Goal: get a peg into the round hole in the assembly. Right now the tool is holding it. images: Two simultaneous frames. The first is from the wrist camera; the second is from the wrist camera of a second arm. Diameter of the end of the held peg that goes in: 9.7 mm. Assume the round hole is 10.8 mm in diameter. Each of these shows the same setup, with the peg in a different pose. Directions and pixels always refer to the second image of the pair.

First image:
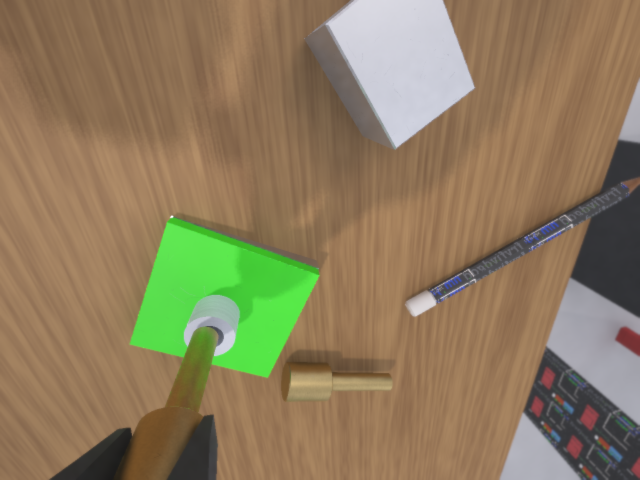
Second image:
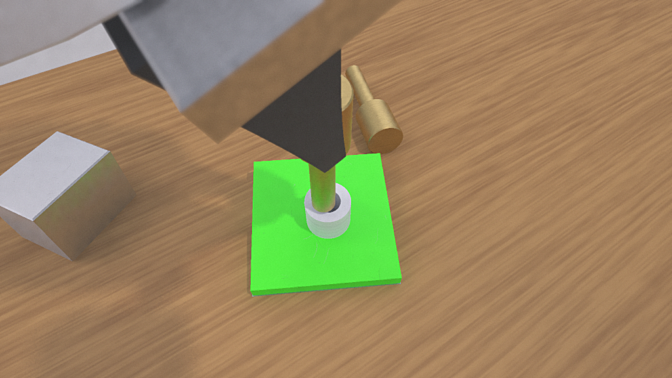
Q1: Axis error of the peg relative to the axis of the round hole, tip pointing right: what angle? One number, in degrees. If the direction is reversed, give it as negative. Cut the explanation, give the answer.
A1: 0
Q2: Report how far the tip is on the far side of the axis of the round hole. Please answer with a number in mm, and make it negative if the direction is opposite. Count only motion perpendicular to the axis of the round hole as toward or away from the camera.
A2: -2
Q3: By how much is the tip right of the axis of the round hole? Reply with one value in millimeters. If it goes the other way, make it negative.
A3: -2
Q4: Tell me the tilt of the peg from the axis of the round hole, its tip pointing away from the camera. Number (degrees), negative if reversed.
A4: 0
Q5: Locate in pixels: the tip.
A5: (323, 202)
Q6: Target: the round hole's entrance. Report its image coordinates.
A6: (327, 201)
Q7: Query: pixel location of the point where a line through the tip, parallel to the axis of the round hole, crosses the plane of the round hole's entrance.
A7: (323, 205)
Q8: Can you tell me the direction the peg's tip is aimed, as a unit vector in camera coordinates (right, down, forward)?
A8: [-0.01, 0.54, 0.84]

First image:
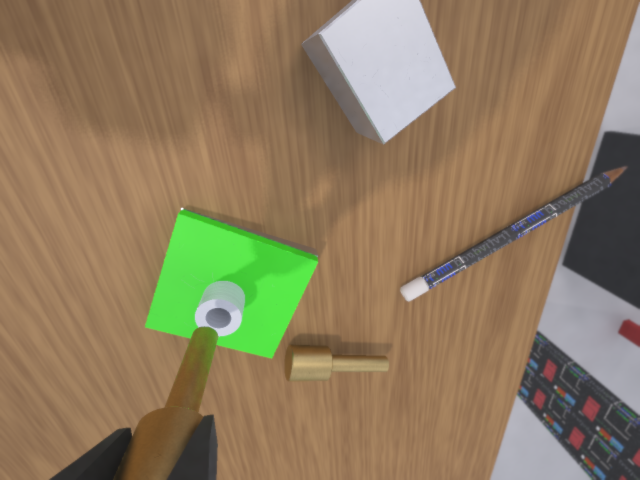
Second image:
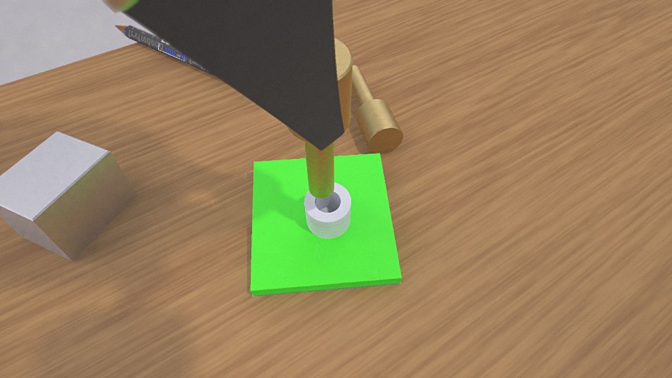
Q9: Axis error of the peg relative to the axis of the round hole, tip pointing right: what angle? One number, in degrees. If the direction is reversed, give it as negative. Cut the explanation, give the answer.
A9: 0
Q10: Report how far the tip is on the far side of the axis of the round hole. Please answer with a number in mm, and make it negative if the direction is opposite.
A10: -3
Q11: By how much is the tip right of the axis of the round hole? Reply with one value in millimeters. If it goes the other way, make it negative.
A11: -2
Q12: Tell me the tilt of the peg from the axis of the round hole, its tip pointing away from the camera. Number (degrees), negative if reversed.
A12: 0
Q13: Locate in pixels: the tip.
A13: (321, 187)
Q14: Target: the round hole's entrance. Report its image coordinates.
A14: (327, 201)
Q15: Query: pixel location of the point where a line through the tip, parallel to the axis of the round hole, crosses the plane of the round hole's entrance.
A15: (322, 208)
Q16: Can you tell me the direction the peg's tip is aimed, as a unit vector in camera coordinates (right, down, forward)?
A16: [-0.01, 0.54, 0.84]

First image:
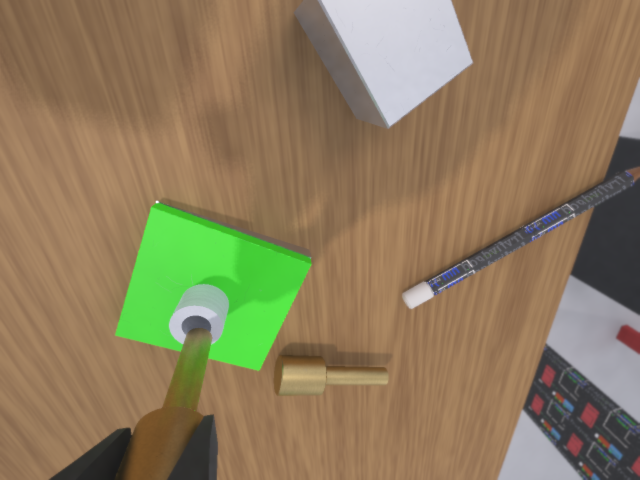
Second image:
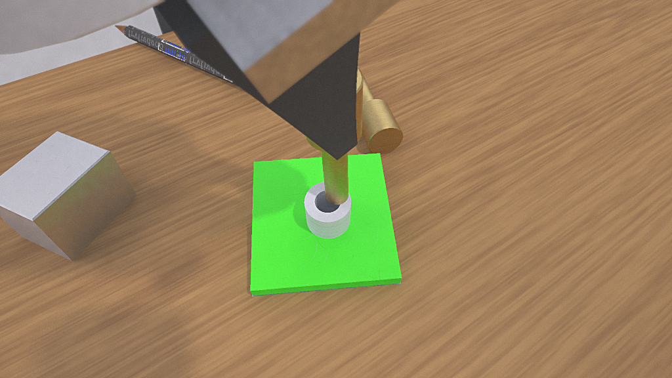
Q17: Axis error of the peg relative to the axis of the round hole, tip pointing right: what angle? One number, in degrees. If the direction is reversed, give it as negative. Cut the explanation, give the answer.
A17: 2
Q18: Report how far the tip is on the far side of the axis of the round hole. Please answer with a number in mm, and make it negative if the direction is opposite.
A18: 3
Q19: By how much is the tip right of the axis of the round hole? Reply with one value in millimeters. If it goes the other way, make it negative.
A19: 4
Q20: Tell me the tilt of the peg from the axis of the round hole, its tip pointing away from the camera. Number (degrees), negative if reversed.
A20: -3
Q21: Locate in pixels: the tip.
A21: (337, 195)
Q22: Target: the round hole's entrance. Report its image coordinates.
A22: (327, 201)
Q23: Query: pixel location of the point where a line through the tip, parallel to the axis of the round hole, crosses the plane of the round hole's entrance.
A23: (337, 195)
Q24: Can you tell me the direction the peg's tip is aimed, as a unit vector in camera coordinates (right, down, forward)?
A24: [0.02, 0.58, 0.82]

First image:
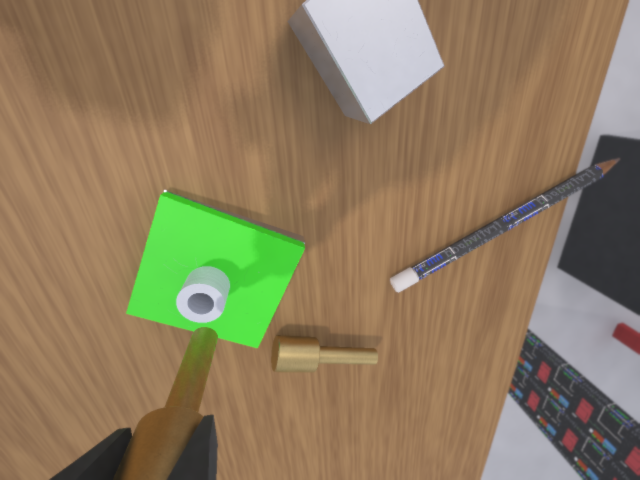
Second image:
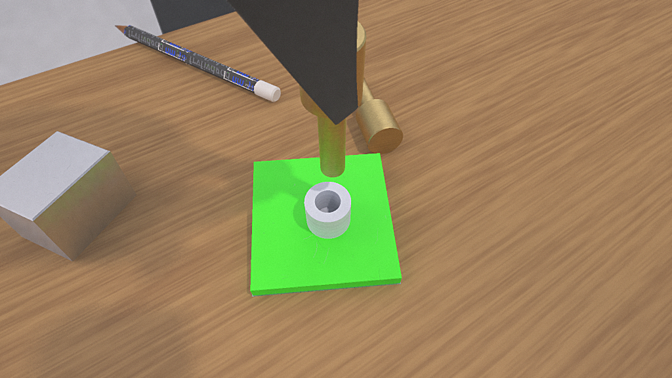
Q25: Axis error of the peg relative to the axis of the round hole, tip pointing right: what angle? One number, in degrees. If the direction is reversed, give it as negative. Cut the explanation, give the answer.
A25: 0
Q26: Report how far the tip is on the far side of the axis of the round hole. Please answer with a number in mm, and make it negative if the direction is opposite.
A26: 6
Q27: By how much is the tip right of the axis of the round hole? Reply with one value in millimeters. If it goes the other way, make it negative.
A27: 2
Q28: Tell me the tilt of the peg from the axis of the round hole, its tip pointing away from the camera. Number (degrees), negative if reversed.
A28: 0
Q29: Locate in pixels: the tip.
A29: (332, 167)
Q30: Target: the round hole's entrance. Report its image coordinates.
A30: (327, 201)
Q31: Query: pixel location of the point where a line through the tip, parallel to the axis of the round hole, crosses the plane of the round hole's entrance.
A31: (333, 188)
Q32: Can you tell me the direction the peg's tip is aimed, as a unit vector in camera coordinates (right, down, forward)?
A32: [0.00, 0.54, 0.84]

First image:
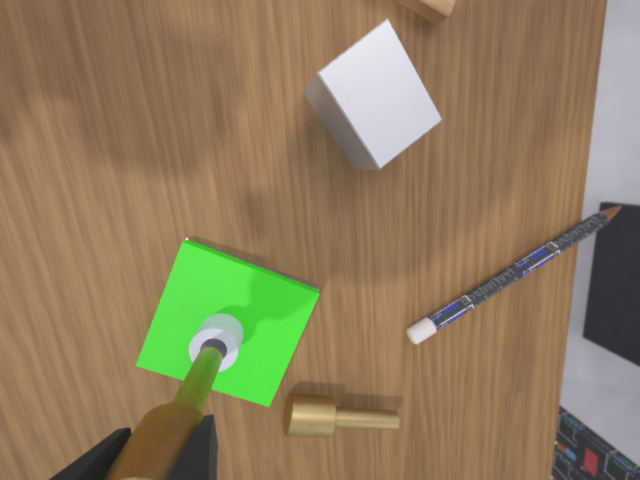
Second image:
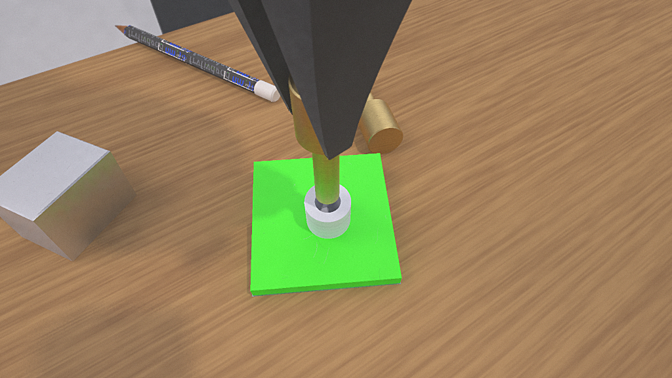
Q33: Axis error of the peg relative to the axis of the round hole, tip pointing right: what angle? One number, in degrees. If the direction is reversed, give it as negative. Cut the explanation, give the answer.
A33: 0
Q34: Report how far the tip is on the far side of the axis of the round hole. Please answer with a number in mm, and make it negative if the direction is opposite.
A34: 0
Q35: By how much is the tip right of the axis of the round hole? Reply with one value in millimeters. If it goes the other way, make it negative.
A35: 0
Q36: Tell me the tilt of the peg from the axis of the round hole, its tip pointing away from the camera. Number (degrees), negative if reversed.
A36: 0
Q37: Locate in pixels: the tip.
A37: (327, 193)
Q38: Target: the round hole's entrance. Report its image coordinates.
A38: (327, 201)
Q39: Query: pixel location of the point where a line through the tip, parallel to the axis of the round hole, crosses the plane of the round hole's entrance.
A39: (327, 201)
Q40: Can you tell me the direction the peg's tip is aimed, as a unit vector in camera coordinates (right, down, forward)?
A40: [-0.01, 0.54, 0.84]

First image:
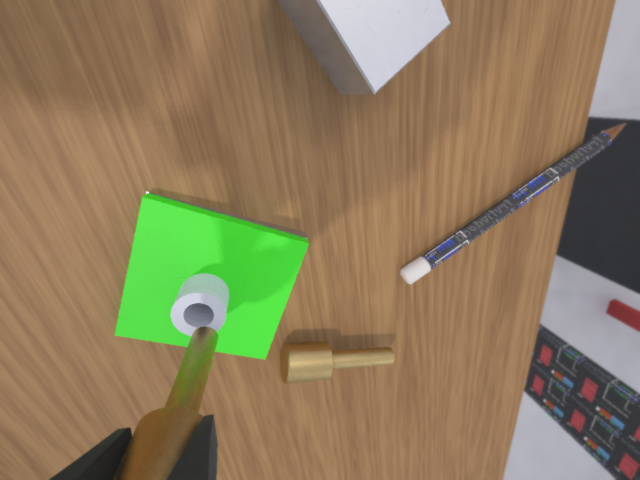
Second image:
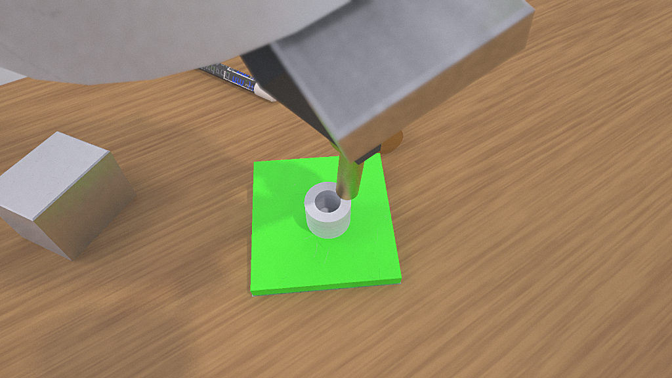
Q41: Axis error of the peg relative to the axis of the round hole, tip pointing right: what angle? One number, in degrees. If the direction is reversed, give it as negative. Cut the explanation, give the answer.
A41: -3
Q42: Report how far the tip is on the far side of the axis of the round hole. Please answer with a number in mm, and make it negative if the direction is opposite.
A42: 5
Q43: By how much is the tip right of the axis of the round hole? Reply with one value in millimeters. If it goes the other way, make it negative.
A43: 8
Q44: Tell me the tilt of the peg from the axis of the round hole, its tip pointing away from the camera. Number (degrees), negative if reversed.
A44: 3
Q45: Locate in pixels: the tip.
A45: (347, 190)
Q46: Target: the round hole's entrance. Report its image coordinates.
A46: (327, 201)
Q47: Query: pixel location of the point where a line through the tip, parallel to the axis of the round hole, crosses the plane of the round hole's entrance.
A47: (347, 190)
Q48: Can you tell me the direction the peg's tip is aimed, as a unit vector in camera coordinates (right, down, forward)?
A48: [-0.06, 0.50, 0.86]
